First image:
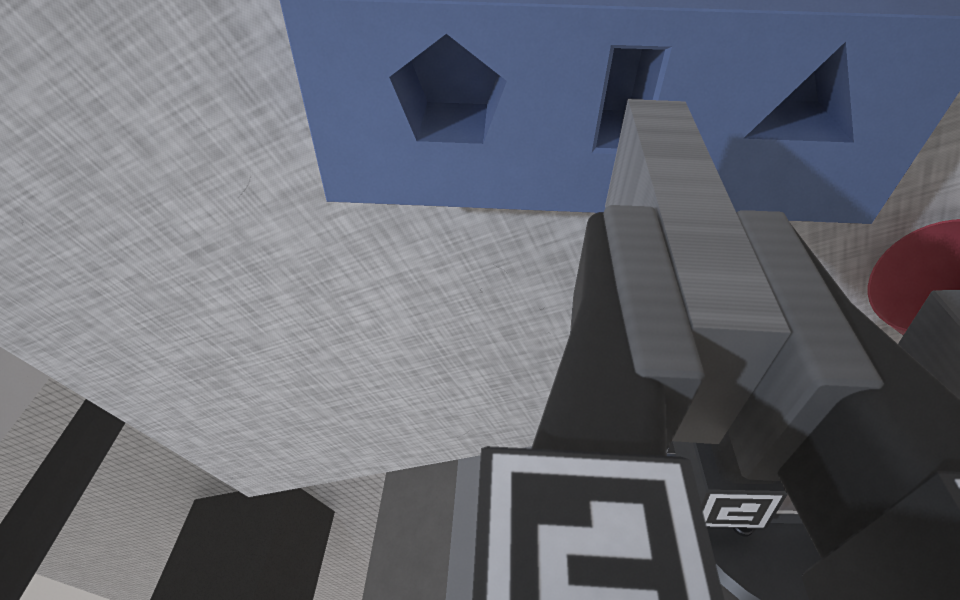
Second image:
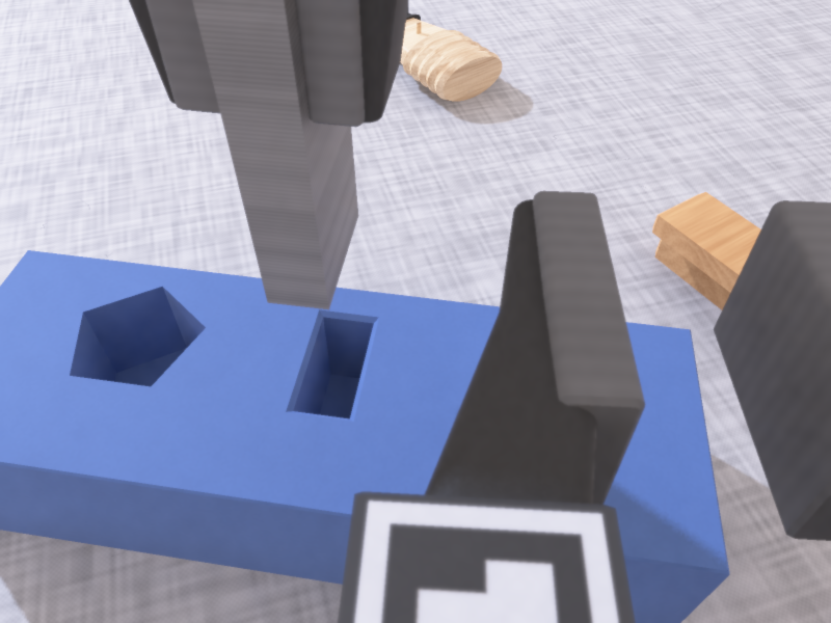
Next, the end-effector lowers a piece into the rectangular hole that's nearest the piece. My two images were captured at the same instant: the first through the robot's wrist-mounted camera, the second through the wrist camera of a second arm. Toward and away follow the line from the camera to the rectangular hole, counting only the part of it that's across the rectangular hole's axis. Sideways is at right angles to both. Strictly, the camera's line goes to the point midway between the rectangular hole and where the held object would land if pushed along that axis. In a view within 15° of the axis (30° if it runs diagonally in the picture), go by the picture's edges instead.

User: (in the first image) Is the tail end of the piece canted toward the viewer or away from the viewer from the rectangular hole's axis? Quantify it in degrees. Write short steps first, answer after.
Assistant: Tip at (641, 157)
50 mm back along its center line: (699, 364)
If it were straight, that would be at (705, 364)
The difference has a component of 1.8 px toward the viewer
At about 4.76 px/mm, that's 1.8 / 4.76 = 0.4 mm
Its tail end leans asin(0.4 / 50) = 0° that way
Final answer: 0°

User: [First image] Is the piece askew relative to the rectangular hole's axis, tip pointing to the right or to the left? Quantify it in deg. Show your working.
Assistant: Tip at (641, 157)
50 mm back along its center line: (699, 364)
If it were straight, that would be at (705, 364)
The difference has a component of 5.2 px to the left
At about 8.46 px/mm, that's 5.2 / 8.46 = 0.6 mm
Its tail end leans asin(0.6 / 50) = 1° that way, so its tip points to the right
Final answer: right, 1°

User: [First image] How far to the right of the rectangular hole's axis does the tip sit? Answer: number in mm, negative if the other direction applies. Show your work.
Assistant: Tip at (641, 157), rectangular hole at (628, 104)
Gap along the axis ≈ 26.9 mm
Pushed straight in, it lands at (623, 96)
Its miss has a component of 3.1 px to the left
Scale that way ≈ 4.68 px/mm
Offset = 3.1 / 4.68 = 0.7 mm
Final answer: -0.7

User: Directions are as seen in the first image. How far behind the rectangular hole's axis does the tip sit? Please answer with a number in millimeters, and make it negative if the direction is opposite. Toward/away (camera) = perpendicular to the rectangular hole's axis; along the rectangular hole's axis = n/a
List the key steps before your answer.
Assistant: The first image: tip at (641, 157), rectangular hole at (628, 104)
The second image: tip at (315, 256), rectangular hole at (335, 361)
Let g be the gap along the axis, d the offset away from the first image's camera, and s the offset to the right in the first image
s ≈ -0.7 mm
In the first image it looks 10.3 mm out along the axis: 0.46 g + 0.89 d = 10.3
In the second image it looks 18.1 mm out along the axis: 0.61 g - 0.79 d + 0.11 s = 18.1
Solving: g = 26.8 mm, d = -2.3 mm
Final answer: -2.3
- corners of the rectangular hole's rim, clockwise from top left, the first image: (614, 49), (666, 51), (640, 151), (596, 149)
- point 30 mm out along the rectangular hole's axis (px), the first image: (651, 174)
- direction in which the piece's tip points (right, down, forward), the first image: [0.07, -0.71, 0.70]
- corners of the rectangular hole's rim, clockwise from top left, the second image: (322, 313), (373, 320), (349, 416), (292, 408)
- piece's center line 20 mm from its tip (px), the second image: (300, 158)
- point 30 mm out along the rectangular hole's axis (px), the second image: (321, 251)
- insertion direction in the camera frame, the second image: [-0.01, 0.66, 0.75]
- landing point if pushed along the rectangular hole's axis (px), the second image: (329, 353)

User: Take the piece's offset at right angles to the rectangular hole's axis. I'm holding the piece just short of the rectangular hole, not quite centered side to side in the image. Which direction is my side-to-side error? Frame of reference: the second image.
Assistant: Leftward.

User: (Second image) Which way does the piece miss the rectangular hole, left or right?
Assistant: left

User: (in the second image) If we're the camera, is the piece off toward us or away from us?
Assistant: away from us

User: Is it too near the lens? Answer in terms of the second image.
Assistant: No
